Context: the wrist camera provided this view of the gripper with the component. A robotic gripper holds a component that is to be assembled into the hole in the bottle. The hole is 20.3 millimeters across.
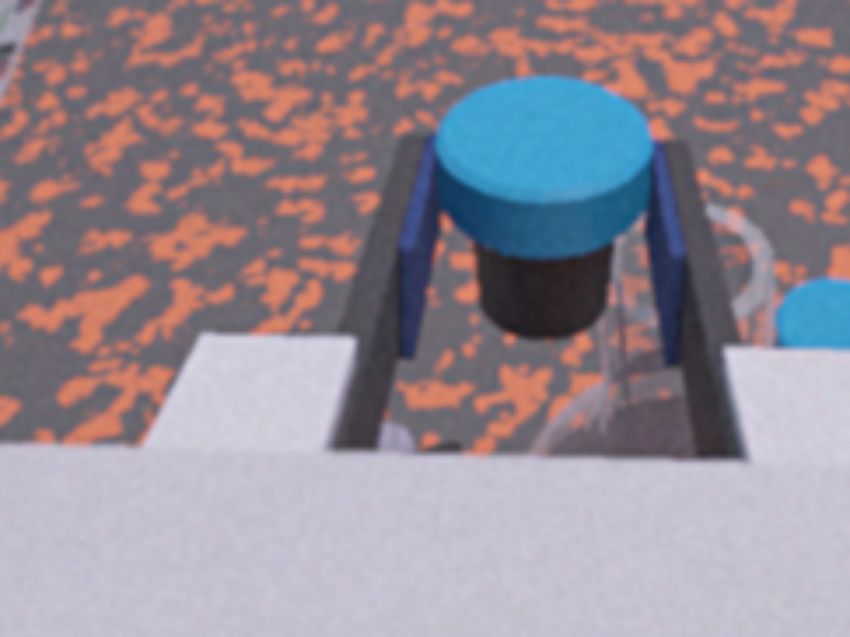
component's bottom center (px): [543, 293]
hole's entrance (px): [683, 261]
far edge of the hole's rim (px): [676, 214]
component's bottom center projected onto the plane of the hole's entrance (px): [546, 318]
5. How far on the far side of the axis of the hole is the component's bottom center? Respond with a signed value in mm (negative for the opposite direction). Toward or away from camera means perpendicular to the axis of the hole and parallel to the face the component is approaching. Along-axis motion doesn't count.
-9.5
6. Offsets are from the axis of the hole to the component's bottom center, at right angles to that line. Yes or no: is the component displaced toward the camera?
Yes
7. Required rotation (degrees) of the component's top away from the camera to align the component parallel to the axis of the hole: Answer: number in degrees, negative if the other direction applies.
-4
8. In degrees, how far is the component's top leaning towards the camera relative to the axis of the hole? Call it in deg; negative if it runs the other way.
-4
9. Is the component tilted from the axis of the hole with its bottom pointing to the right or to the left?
left
